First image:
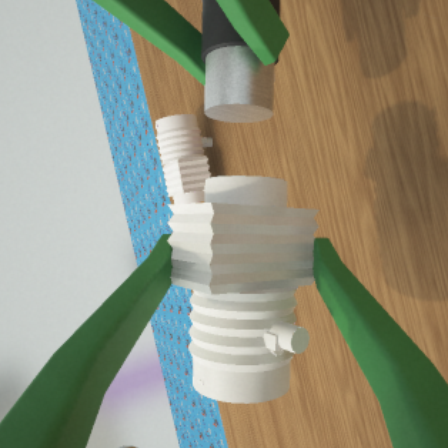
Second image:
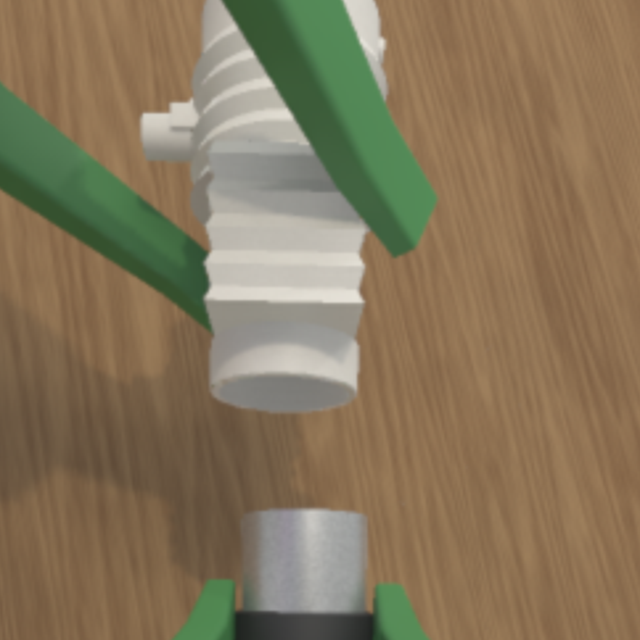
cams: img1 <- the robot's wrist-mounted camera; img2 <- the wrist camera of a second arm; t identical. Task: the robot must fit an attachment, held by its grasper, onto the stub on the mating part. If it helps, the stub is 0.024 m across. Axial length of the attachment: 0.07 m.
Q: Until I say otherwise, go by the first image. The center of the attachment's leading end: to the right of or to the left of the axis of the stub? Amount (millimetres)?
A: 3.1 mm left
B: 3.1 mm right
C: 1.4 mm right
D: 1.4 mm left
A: B

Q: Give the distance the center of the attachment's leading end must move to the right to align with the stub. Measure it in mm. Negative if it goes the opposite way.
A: -3.1

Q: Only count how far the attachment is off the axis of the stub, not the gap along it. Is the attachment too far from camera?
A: No

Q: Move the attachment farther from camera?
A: Yes
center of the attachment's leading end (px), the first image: (246,180)
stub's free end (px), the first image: (239,114)
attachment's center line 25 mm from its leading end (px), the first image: (244,253)
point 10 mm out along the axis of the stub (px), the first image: (238,142)
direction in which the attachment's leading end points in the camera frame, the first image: [0.02, -1.00, -0.04]
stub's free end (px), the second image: (305,516)
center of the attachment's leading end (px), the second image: (283,395)
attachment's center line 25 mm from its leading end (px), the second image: (286,265)
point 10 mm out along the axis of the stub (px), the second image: (305,464)
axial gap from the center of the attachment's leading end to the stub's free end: 23.5 mm
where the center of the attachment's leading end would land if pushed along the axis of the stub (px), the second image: (282,516)
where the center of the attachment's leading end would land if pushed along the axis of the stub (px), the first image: (248,111)

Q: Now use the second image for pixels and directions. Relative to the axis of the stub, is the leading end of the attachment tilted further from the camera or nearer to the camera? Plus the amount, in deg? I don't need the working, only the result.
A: nearer, 0.1°
